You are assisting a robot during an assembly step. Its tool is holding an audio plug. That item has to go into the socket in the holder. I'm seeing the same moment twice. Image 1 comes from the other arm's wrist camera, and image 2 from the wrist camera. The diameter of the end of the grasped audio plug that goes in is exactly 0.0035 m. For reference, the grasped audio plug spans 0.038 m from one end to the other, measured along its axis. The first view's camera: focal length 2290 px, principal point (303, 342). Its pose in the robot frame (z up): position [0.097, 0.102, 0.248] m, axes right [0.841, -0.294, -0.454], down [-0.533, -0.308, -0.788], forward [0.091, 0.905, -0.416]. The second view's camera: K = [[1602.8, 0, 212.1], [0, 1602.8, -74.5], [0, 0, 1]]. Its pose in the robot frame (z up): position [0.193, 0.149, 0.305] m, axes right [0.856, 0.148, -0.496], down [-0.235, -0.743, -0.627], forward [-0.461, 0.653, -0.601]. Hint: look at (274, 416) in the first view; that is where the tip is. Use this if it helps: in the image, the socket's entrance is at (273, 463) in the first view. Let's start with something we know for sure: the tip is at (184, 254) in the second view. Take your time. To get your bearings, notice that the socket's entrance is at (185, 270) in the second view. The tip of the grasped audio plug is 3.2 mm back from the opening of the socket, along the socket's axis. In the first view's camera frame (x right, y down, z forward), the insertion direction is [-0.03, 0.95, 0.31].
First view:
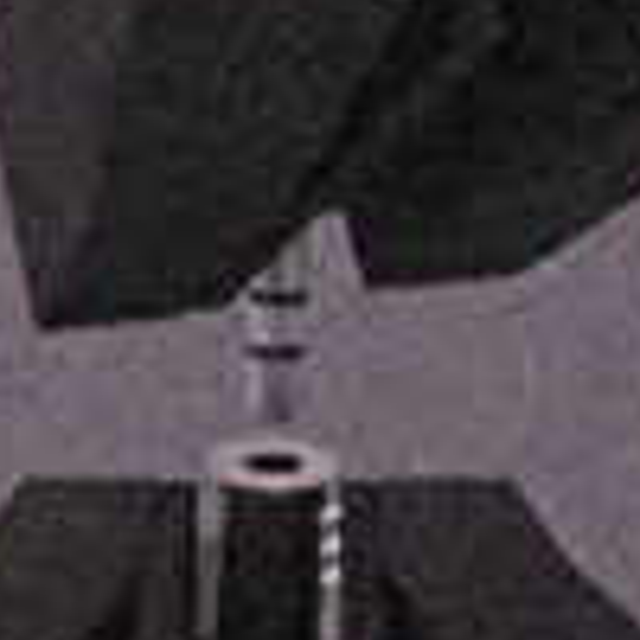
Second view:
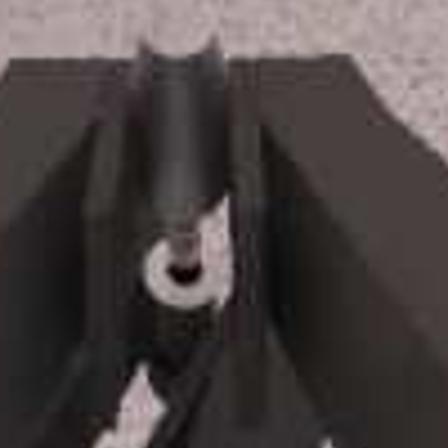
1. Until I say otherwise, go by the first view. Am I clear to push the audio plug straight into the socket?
Yes. It's lined up and straight, so guide it straight in.
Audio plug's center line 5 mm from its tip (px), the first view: (276, 341)
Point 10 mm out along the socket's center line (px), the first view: (277, 313)
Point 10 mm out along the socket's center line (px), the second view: (183, 220)
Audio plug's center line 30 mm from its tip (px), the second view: (179, 85)
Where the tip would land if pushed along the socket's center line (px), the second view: (185, 270)
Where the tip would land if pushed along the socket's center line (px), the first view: (273, 463)
